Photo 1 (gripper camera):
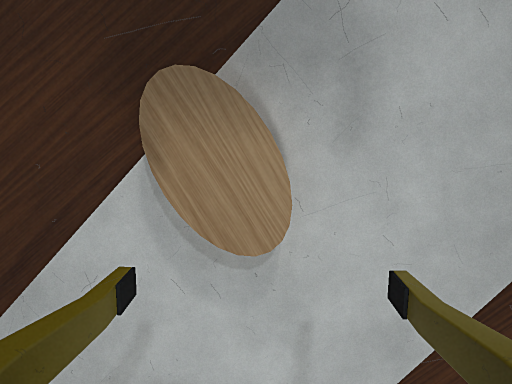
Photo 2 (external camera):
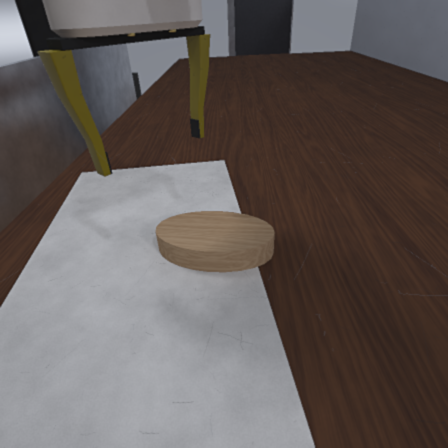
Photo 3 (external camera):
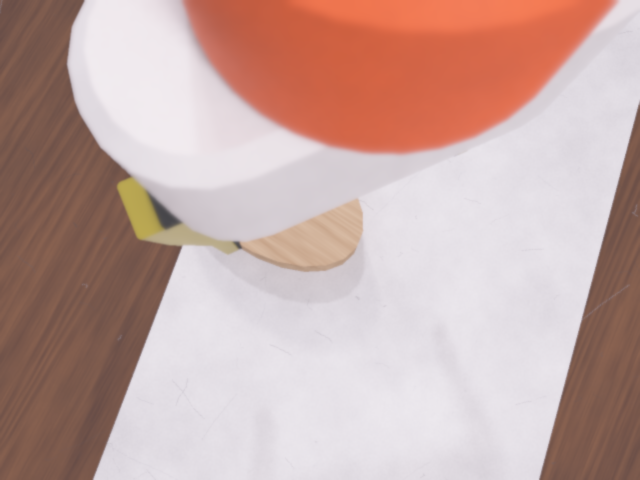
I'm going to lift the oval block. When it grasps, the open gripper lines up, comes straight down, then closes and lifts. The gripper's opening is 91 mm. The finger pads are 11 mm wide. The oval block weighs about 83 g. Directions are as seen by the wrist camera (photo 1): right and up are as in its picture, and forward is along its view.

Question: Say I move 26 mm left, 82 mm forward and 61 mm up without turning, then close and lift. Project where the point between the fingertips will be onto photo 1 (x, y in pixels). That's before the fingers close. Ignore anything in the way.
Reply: (213, 141)

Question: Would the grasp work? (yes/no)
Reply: yes

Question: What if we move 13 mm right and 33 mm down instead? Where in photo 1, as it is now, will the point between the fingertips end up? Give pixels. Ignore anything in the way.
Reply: (297, 372)

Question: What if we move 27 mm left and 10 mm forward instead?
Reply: (192, 277)

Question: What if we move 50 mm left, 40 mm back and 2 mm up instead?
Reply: (72, 311)

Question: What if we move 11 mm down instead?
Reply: (261, 311)
